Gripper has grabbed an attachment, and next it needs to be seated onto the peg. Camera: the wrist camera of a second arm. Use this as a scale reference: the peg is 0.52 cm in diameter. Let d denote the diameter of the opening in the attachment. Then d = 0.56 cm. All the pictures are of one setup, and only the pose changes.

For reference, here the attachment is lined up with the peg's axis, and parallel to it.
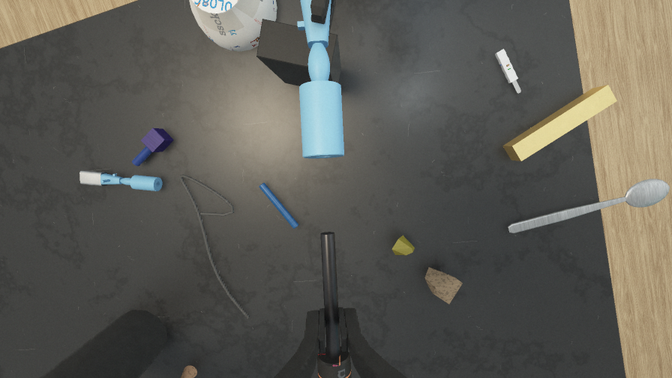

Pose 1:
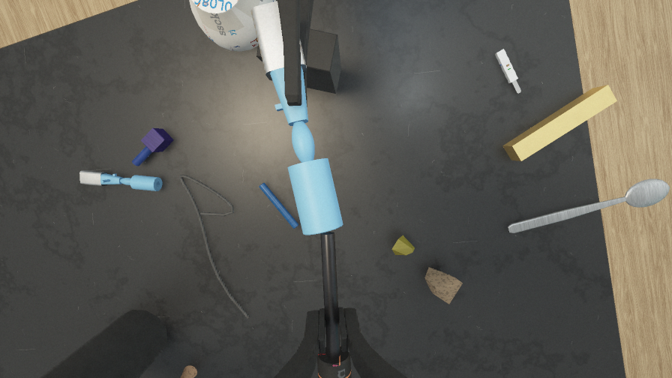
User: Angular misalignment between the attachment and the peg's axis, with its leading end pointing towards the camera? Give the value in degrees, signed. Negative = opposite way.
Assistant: 1
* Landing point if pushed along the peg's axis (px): (323, 233)

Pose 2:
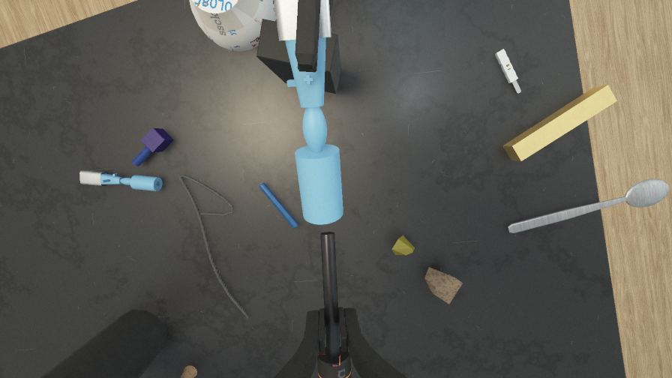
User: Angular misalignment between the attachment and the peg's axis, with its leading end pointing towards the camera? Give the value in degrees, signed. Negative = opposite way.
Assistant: -24
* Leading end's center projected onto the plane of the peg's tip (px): (324, 231)

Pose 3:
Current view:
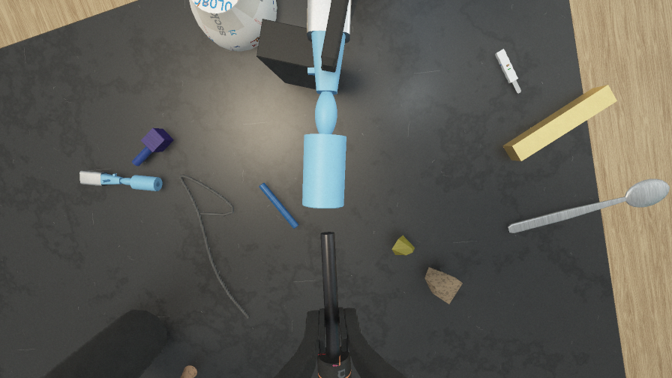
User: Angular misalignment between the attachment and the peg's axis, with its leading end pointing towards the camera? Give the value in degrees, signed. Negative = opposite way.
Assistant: -3
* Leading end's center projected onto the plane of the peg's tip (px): (324, 233)

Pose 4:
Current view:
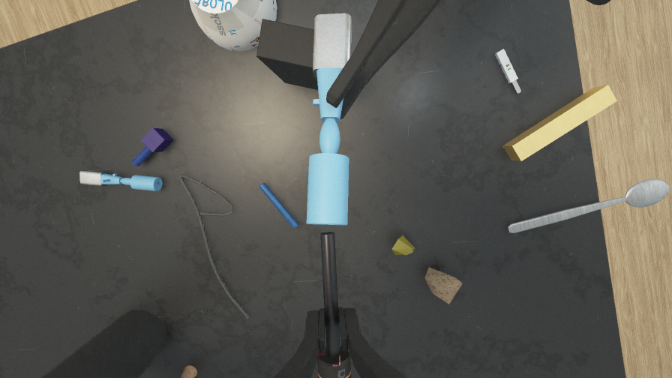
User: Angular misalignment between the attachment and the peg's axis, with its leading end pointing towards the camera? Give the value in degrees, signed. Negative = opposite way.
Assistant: 10
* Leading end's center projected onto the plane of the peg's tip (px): (327, 233)

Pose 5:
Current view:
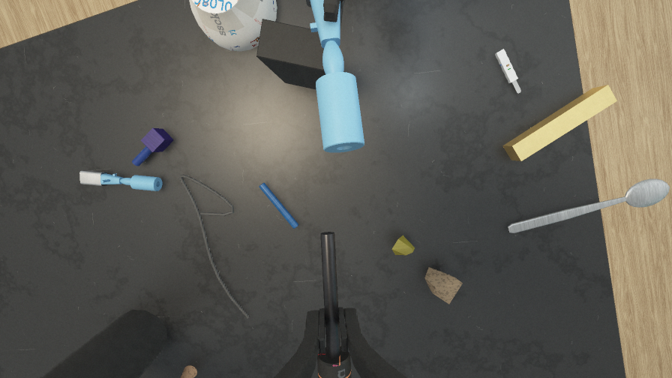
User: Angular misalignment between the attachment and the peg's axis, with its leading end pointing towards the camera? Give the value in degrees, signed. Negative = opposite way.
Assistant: 7
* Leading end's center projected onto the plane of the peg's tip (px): (348, 232)

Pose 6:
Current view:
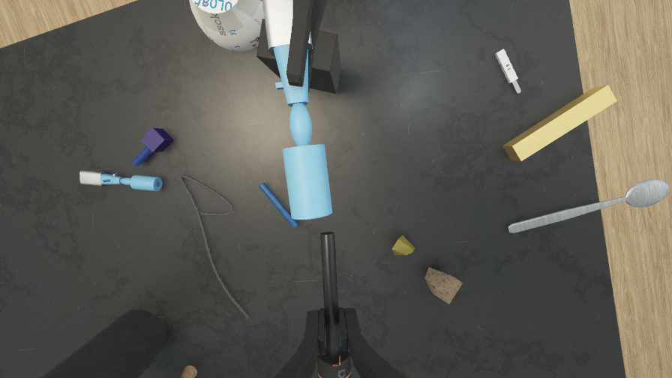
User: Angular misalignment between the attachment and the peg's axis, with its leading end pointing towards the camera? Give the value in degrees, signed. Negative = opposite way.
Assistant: -3
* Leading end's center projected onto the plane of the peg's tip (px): (313, 233)

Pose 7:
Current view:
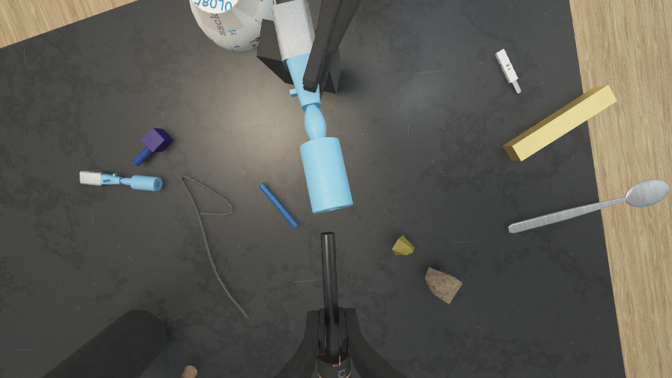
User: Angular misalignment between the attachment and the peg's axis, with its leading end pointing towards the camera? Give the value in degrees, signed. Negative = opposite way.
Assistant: 10
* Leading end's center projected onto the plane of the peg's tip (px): (334, 232)
